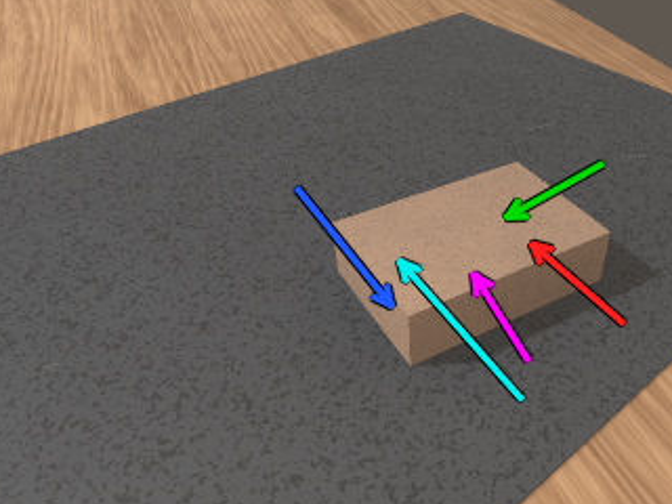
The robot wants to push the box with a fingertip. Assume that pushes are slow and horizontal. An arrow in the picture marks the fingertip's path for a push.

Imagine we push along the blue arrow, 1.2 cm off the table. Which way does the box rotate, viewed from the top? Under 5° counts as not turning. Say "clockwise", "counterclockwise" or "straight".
counterclockwise

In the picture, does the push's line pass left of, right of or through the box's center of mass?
Left of it

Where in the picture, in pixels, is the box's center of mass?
(470, 252)

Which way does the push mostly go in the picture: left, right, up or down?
down

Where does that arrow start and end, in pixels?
From (298, 189) to (390, 305)
